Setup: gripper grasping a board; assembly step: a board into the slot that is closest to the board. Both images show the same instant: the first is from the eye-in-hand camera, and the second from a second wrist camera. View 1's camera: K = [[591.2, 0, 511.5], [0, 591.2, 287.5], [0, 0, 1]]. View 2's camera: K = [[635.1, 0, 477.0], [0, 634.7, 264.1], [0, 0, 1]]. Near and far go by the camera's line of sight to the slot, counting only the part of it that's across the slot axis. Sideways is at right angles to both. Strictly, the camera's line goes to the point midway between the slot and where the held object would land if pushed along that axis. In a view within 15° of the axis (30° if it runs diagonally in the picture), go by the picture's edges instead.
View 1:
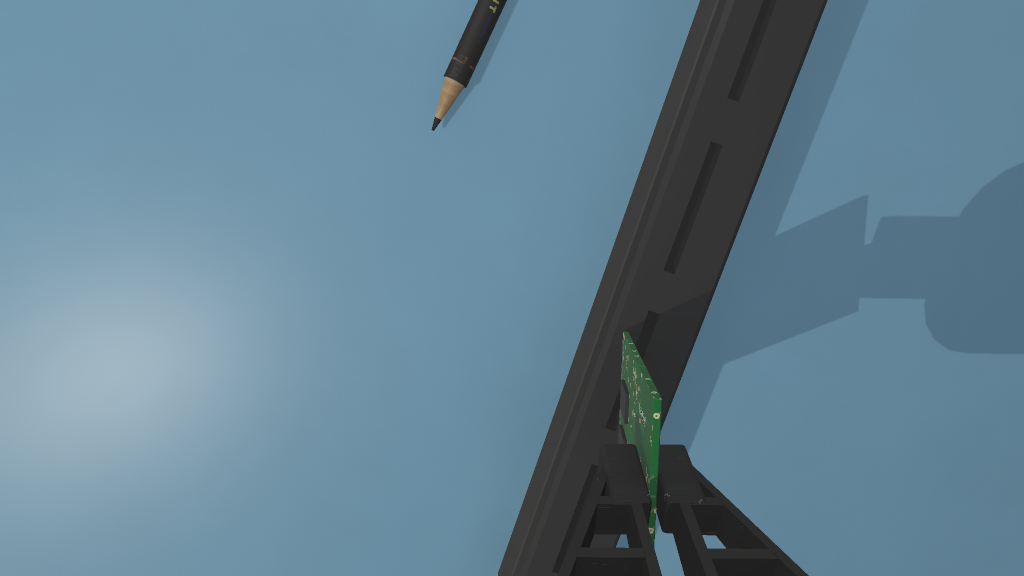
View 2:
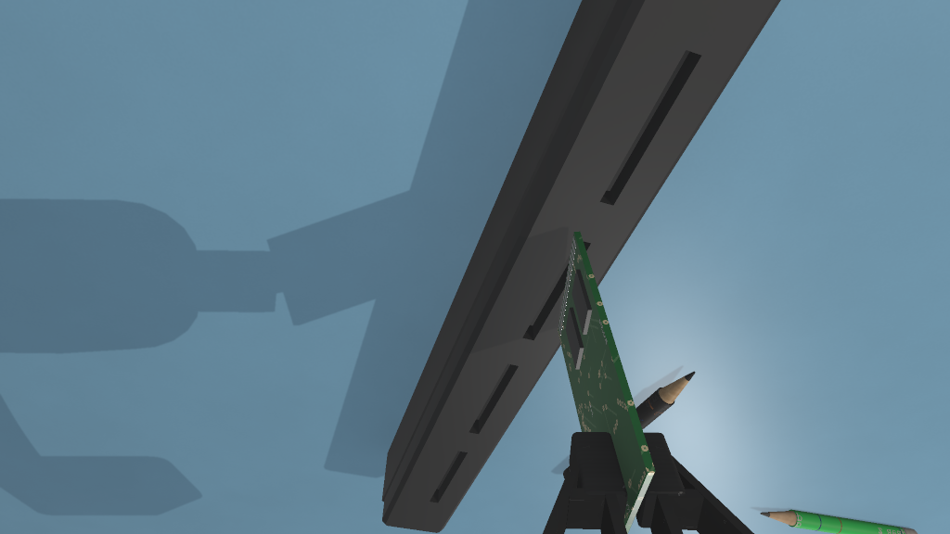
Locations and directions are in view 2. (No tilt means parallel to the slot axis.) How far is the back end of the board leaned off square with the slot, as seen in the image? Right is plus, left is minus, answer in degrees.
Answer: 5°

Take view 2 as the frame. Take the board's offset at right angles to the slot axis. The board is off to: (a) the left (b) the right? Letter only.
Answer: b

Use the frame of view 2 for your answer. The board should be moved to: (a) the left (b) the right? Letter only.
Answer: a

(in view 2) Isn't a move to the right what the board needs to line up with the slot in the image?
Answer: No

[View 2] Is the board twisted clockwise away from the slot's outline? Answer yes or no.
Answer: No

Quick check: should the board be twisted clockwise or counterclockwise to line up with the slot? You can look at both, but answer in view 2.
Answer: clockwise

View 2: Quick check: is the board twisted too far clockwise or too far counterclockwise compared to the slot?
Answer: counterclockwise

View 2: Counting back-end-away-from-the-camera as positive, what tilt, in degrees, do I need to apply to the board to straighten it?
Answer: -3 degrees

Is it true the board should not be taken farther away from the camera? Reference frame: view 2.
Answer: No

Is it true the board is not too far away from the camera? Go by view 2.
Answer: Yes

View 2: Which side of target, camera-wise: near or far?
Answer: Near.
